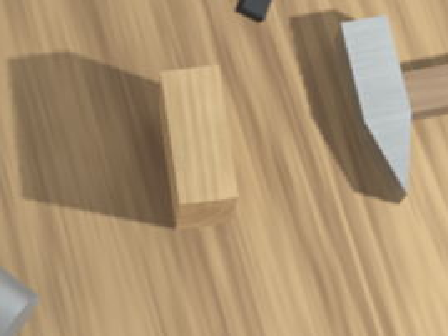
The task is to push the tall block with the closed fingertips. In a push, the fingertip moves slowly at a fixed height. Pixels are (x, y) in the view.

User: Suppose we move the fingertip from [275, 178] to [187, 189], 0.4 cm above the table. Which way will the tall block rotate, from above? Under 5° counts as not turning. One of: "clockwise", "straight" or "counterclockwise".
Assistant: clockwise
